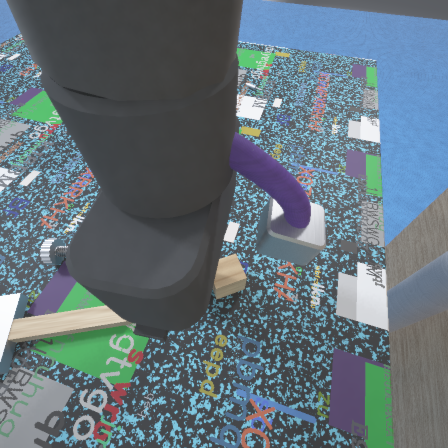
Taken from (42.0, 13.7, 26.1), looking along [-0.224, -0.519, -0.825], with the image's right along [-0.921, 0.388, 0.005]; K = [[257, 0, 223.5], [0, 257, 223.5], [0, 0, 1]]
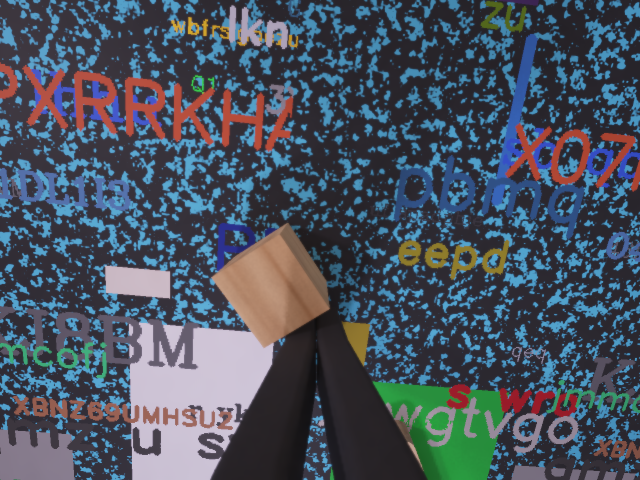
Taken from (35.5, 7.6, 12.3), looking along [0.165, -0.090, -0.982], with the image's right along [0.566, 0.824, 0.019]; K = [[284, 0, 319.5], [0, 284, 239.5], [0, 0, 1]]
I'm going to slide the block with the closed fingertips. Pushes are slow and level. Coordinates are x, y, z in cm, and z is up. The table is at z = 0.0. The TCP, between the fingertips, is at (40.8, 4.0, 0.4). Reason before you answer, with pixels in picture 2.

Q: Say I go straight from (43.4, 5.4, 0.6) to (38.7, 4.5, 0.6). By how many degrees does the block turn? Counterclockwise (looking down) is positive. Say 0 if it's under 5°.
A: Center of mass: (277, 279)
Path: (374, 359) to (298, 289)
The line of the push goes through the center of mass.
That leaves almost no lever to turn it.
Answer: 0
